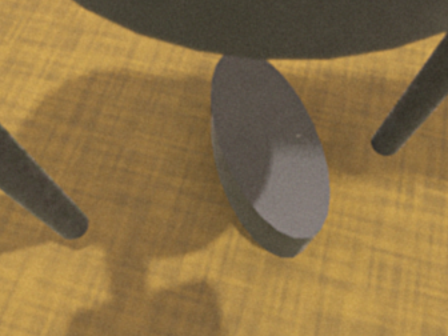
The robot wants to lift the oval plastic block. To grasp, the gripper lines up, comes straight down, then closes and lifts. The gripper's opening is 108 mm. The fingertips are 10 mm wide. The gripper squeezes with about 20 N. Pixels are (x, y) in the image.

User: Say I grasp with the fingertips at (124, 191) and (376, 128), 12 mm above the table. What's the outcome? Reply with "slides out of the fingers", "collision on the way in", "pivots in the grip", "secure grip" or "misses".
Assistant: secure grip
